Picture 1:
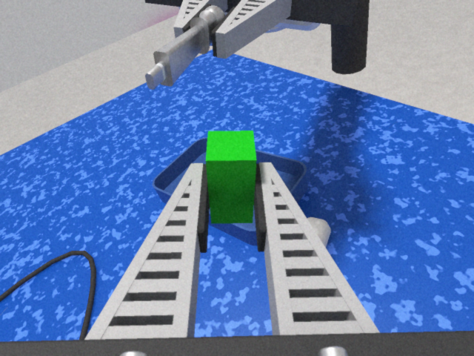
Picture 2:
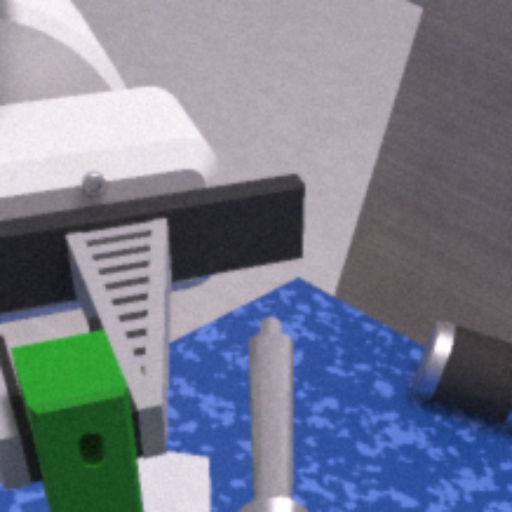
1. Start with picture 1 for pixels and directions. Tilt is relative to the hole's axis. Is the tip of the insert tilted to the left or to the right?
The tip is tilted to the left.

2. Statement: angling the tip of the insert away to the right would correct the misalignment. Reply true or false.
true

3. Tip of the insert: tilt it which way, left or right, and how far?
19° to the right

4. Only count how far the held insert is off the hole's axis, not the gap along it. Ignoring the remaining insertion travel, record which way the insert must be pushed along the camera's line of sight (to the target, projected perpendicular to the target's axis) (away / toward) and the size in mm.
Away, 15.4 mm

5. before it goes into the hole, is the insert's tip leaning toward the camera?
no

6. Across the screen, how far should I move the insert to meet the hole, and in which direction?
29.7 mm to the right

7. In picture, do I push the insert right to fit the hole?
Yes

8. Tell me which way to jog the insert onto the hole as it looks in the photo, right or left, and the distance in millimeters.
Right, 29.7 millimeters
